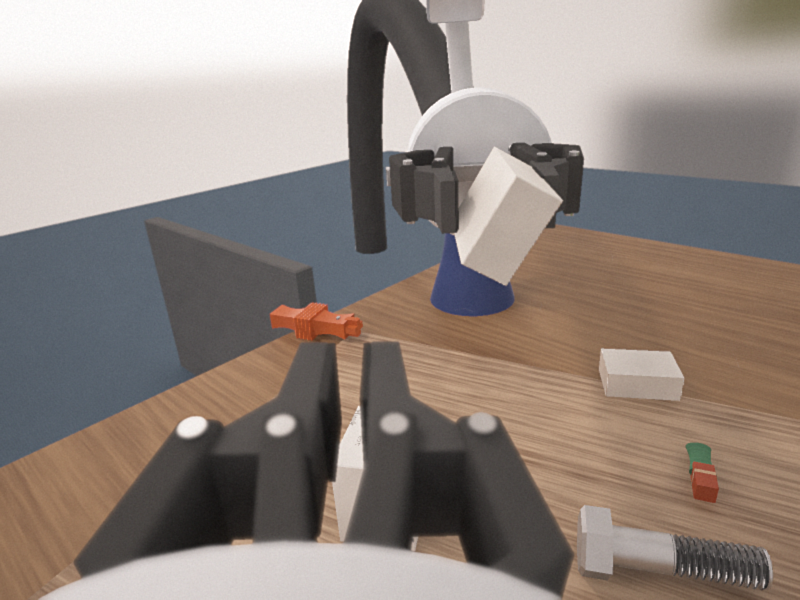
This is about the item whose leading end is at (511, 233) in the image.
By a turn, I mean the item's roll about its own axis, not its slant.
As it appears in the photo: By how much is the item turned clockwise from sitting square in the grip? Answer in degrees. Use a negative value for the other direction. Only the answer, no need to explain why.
+30
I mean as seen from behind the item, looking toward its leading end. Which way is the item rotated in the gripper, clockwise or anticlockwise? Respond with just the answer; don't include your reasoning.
anticlockwise
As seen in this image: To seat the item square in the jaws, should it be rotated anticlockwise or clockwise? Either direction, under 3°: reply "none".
anticlockwise
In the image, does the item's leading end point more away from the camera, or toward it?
toward
